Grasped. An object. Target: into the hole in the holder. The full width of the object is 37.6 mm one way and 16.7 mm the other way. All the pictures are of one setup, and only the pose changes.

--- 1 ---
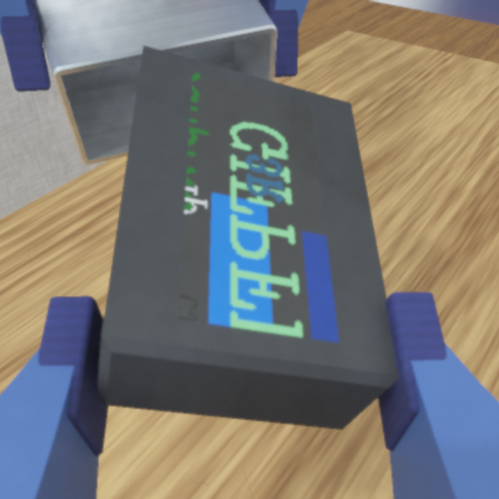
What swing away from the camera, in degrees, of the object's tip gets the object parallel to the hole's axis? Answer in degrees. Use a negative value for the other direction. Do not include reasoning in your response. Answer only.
-9
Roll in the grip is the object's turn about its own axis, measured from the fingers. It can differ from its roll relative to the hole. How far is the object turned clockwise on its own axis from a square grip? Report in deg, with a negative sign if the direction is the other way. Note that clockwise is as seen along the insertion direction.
16
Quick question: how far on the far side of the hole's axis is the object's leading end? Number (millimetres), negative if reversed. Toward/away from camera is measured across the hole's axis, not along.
3.5
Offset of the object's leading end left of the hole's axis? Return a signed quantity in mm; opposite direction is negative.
-9.7

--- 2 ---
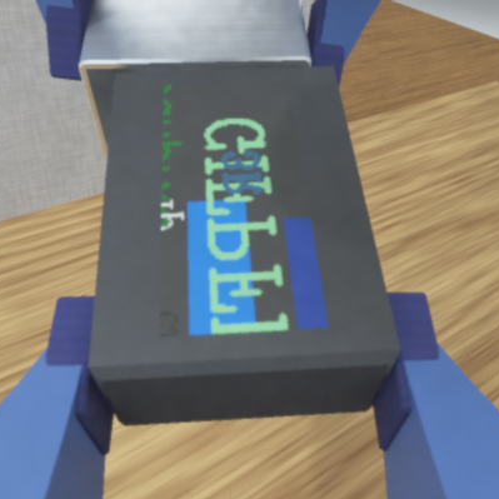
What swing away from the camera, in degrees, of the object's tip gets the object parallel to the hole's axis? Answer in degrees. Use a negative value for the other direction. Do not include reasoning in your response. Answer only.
1
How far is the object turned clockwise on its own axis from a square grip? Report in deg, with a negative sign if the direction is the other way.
0
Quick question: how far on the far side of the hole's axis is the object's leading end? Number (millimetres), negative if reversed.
-2.0
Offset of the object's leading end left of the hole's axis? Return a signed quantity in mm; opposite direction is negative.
-5.0

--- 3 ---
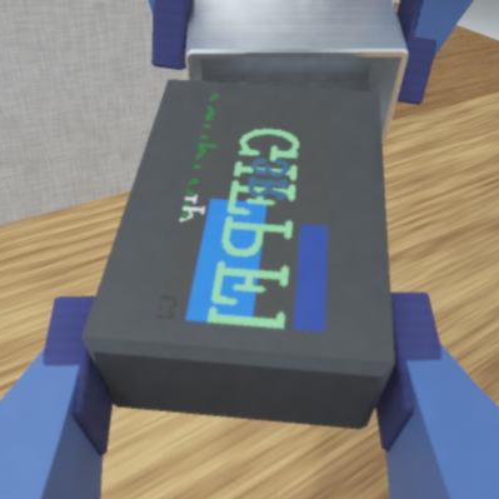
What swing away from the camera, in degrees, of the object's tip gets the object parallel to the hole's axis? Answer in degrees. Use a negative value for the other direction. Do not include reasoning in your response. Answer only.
-4
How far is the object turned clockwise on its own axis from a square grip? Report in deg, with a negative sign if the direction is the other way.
0
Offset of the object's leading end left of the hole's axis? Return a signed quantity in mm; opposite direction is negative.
4.6

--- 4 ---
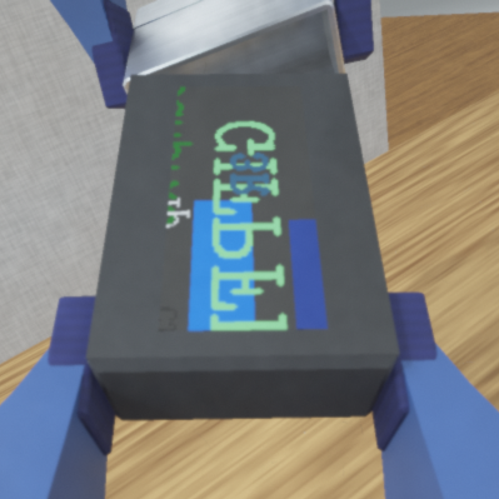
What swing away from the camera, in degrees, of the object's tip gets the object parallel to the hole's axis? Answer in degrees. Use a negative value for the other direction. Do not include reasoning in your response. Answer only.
6
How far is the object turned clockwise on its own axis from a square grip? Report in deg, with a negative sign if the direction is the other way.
0
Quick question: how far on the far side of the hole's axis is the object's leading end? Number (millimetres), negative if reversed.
-0.1
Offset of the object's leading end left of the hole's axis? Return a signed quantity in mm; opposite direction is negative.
0.2

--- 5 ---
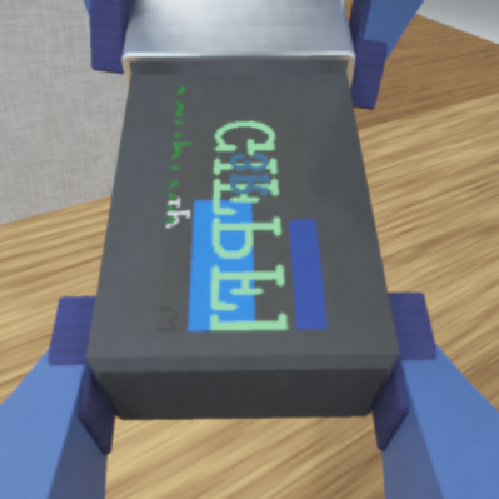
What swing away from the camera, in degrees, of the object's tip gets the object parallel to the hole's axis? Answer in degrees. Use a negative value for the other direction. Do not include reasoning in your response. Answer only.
0
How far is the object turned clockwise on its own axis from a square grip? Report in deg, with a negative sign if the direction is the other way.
0
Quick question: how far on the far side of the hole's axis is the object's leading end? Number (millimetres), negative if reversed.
0.0
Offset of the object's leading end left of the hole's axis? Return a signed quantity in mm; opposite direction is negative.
0.0

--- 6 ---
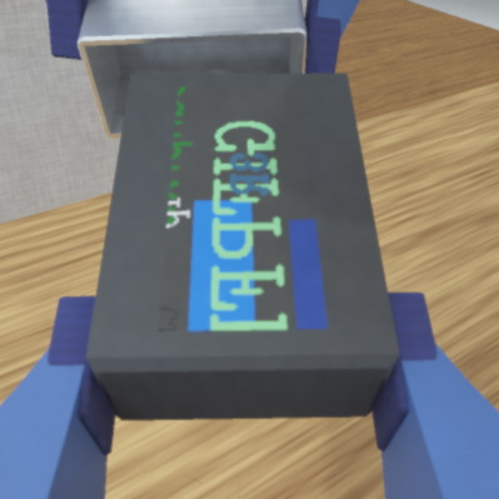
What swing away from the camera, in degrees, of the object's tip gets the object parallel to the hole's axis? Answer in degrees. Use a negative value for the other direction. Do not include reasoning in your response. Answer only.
0
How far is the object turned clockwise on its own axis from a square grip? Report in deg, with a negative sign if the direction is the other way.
0
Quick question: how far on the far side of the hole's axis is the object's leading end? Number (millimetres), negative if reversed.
0.2
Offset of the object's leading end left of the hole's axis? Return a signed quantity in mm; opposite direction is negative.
-8.2
